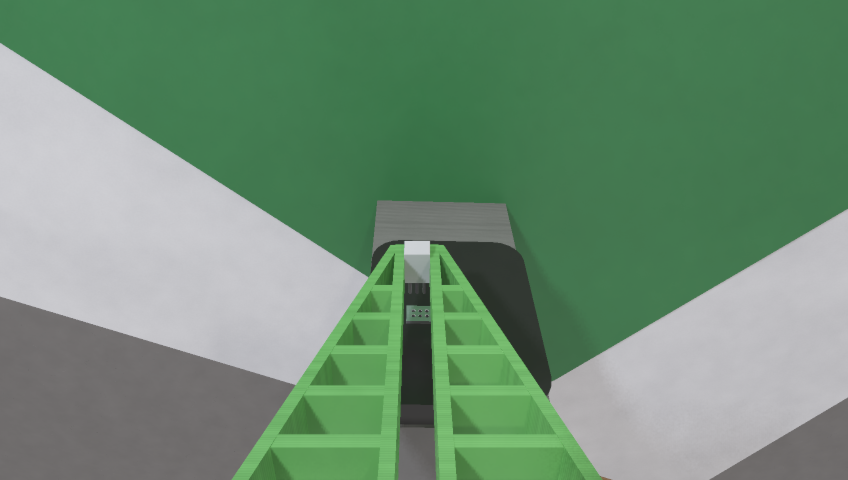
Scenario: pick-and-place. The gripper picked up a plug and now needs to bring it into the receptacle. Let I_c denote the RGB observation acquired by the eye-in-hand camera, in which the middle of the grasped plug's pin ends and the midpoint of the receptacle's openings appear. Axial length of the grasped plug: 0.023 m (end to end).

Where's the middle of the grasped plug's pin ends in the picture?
[417, 290]
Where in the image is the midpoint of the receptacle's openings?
[420, 313]
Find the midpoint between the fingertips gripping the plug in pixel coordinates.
[417, 256]
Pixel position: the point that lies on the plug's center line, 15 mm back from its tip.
[417, 263]
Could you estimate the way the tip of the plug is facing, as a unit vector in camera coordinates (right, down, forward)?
[0.00, 0.69, 0.72]
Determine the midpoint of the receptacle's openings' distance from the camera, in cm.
20.8 cm
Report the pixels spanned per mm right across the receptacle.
2.7
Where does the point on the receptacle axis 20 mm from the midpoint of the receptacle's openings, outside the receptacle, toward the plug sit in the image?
[422, 274]
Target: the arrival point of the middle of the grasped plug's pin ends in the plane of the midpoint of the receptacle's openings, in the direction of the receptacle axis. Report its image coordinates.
[416, 311]
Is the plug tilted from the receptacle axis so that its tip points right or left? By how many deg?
Right, 1°
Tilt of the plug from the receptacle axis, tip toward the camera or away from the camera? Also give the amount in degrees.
Away, 8°
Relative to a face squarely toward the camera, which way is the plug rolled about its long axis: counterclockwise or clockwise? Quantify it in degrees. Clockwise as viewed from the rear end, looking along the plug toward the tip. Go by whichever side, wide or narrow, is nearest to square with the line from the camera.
0°
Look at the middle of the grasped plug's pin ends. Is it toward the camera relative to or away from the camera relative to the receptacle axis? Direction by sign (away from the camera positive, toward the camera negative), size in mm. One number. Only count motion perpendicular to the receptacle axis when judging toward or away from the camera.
0.9
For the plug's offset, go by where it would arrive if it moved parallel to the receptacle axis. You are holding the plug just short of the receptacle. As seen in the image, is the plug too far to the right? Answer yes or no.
No
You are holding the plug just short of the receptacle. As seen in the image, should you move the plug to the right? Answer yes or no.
Yes
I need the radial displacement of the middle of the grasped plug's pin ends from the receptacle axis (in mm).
1.8 mm
